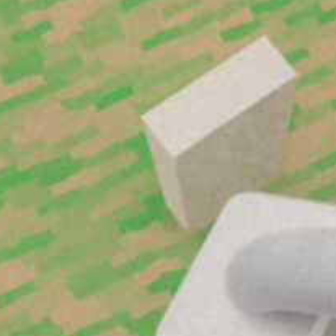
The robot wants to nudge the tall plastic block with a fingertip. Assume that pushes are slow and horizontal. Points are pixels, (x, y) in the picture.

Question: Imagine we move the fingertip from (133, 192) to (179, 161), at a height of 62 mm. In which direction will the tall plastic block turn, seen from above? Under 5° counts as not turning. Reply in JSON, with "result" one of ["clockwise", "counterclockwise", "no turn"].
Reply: {"result": "no turn"}
